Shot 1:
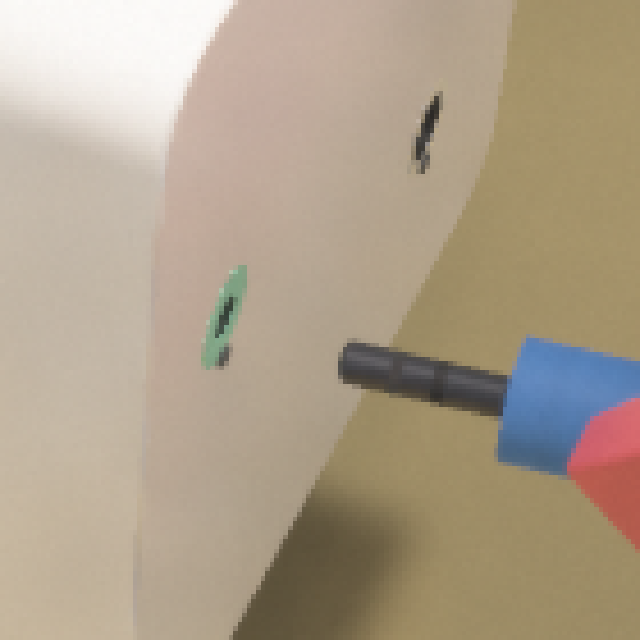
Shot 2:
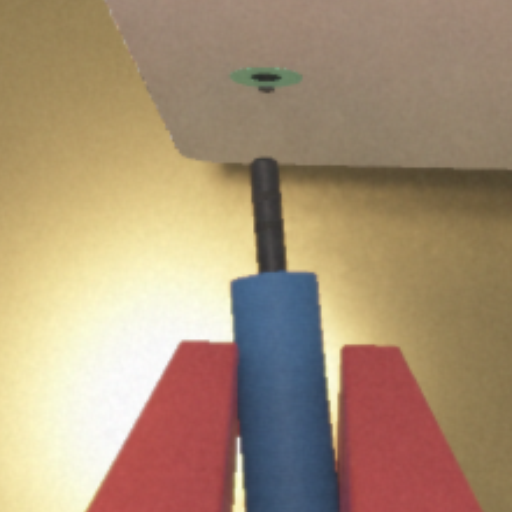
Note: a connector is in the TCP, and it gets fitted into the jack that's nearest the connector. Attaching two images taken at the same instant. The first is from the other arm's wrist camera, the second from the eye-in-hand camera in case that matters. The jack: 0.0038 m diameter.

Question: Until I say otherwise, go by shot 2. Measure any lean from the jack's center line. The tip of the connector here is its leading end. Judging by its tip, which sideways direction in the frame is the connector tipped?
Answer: Left
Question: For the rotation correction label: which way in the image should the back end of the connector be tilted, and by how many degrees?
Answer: Left, 6°
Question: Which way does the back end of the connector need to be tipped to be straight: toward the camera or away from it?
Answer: The back end needs to be tipped away from the camera.
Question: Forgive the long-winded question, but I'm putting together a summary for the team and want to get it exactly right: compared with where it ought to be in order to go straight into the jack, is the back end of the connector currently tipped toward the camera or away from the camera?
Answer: Toward
